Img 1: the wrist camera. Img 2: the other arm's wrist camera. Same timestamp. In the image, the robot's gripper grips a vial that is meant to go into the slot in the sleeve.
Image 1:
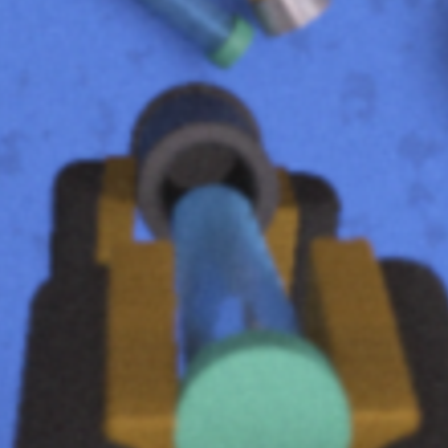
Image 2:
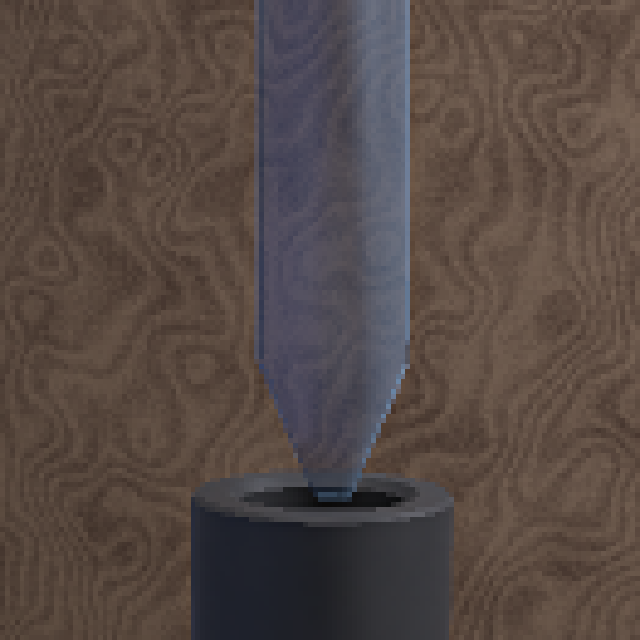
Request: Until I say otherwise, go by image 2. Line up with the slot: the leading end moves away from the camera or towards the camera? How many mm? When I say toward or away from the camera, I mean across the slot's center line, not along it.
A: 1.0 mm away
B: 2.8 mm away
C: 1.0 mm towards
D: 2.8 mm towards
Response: B
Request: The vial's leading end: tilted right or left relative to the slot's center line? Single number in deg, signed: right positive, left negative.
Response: 0
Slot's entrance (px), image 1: (207, 192)
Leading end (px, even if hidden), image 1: (209, 212)
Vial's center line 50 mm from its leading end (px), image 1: (230, 298)
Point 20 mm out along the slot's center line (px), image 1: (214, 219)
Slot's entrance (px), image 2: (323, 491)
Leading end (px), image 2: (331, 496)
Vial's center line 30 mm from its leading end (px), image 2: (334, 98)
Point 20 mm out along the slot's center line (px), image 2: (325, 233)
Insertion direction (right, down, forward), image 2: [0.00, 0.98, 0.21]
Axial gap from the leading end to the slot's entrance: 0.2 mm
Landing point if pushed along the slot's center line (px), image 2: (331, 498)
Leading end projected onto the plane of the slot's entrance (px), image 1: (209, 212)
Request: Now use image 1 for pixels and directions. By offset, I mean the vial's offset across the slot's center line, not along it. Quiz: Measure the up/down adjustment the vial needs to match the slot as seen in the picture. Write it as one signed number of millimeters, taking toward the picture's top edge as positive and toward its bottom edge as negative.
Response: +2.9 mm
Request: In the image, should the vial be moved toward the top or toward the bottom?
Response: Top
